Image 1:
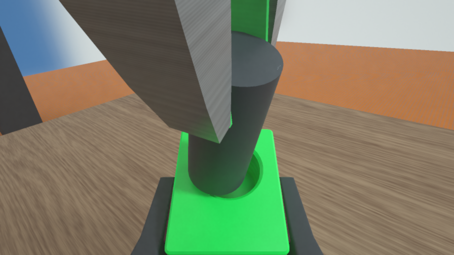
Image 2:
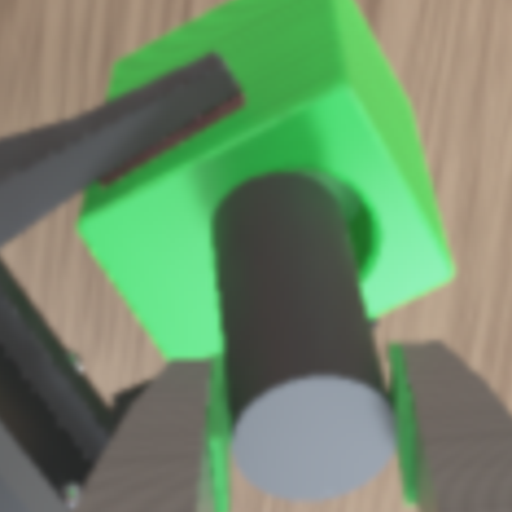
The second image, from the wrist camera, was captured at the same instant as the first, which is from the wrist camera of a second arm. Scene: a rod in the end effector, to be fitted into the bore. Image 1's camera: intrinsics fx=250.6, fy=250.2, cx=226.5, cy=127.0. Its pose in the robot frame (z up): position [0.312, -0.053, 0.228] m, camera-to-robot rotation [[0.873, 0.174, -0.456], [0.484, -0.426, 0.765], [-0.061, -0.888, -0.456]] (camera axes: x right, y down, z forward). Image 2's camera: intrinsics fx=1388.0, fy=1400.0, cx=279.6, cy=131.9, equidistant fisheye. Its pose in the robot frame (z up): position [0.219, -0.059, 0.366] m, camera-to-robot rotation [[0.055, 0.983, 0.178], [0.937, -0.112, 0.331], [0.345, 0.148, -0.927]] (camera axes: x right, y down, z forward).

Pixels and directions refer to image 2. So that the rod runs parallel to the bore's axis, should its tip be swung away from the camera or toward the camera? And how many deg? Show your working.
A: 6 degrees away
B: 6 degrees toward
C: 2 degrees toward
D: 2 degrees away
Tip at (277, 229)
30 mm back along its center line: (300, 355)
If it were straight, that would be at (281, 339)
The difference has a component of 18.3 px away from the camera
At about 6.36 px/mm, that's 18.3 / 6.36 = 2.9 mm
Its tail end leans asin(2.9 / 30) = 6° that way, so its tip points toward the camera
Final answer: A

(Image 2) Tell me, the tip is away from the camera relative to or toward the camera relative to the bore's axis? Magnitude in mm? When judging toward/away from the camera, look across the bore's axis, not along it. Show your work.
Image 2: tip at (277, 229), bore at (299, 240)
Image 1: tip at (217, 168), bore at (228, 167)
Let g be the gap along the axis, d the offset away from image 2's camera, and s the offset to the right in image 2
s ≈ -3.3 mm
In image 2 it looks -1.8 mm out along the axis: 0.48 g + 0.88 d + 0.01 s = -1.8
In image 1 it looks -0.5 mm out along the axis: 0.5 g - 0.37 d + 0.79 s = -0.5
Solving: g = 1.9 mm, d = -3.1 mm
Final answer: toward, 3.1 mm

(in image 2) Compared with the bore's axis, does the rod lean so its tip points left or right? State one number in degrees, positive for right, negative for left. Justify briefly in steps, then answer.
Tip at (277, 229)
30 mm back along its center line: (300, 355)
If it were straight, that would be at (281, 339)
The difference has a component of 17.1 px right
At about 7.57 px/mm, that's 17.1 / 7.57 = 2.3 mm
Its tail end leans asin(2.3 / 30) = 4° that way, so its tip points left
Final answer: -4

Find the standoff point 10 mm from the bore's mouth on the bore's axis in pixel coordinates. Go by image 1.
(228, 152)

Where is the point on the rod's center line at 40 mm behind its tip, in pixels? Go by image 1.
(232, 80)

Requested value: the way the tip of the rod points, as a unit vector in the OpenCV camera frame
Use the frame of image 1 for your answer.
[-0.12, 0.64, 0.76]

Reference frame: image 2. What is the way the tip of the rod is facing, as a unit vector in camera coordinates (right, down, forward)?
[-0.10, -0.49, 0.86]

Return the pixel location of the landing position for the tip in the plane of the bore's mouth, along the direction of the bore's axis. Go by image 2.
(277, 224)

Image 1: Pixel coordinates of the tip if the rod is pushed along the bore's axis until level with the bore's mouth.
(217, 171)

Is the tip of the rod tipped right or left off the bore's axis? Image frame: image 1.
left
